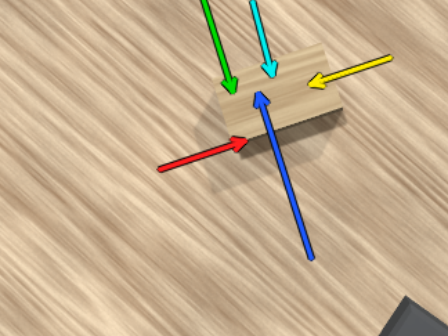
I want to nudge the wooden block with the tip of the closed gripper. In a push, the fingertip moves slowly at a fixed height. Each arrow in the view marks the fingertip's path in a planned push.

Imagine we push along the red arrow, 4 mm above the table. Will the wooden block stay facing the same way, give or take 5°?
No
